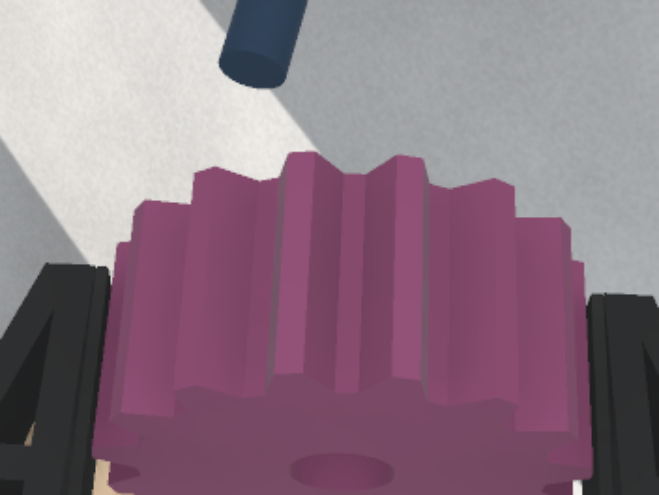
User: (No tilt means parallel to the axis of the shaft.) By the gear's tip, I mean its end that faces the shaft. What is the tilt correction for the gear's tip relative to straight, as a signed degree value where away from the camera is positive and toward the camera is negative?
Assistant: -3°
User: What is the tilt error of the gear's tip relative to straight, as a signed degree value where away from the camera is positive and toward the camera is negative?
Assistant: +3°
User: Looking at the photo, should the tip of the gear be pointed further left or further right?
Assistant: It should be pointed further right.
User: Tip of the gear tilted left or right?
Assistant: Left
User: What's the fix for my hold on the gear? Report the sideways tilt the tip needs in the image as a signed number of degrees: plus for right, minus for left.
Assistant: 10°
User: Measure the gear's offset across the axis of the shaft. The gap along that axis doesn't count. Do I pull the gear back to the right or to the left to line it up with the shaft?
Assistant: left
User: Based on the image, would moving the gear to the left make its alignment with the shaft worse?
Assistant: No
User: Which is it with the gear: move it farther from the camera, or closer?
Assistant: Move it farther from the camera, 7.4 mm.
